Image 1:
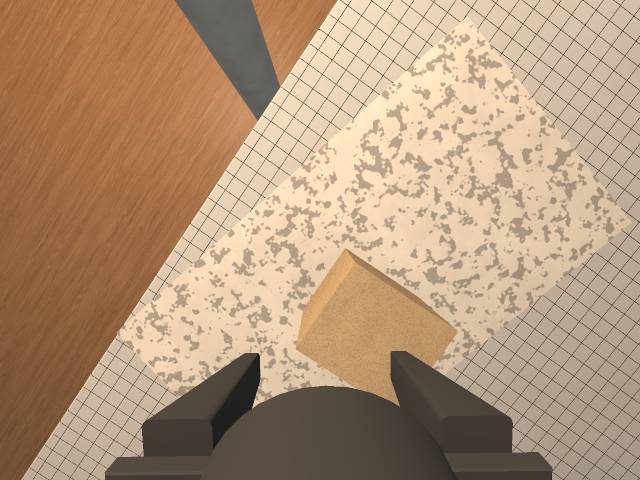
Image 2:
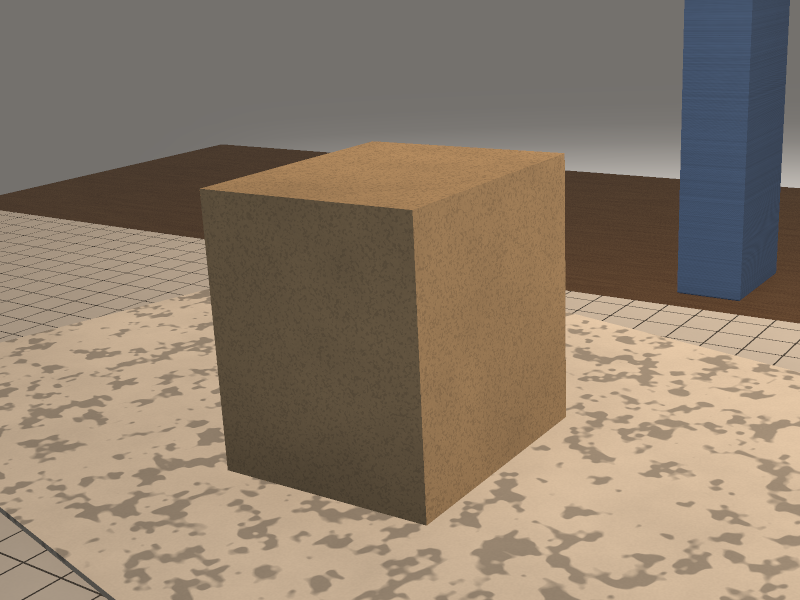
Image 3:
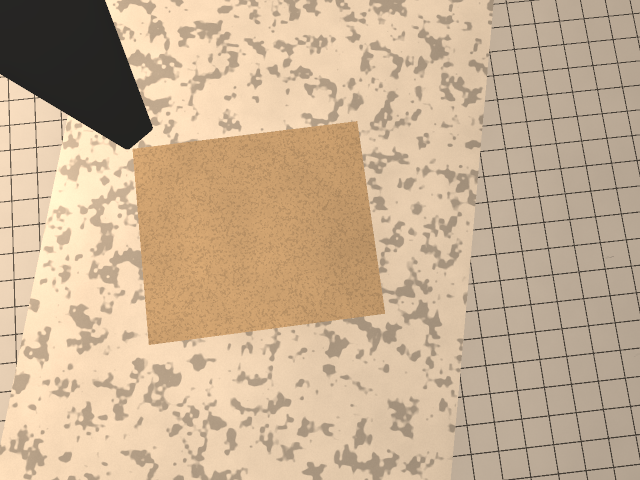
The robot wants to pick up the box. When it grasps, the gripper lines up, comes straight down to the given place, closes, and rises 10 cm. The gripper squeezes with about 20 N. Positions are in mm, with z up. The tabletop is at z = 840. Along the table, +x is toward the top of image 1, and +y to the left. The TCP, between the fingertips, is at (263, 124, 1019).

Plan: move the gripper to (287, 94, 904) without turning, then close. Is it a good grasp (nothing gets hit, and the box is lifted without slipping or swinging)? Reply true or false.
false

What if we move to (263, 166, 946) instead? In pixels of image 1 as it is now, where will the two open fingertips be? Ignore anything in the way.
(224, 316) and (311, 314)

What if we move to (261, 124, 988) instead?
(271, 341) and (378, 340)

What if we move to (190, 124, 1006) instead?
(267, 479) and (382, 478)

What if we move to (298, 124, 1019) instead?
(258, 295) and (391, 293)

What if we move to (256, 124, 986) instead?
(271, 349) and (377, 348)

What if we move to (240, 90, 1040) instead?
(331, 442) and (481, 440)

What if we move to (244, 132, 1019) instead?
(244, 402) and (373, 401)

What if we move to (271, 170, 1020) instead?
(166, 349) and (297, 347)
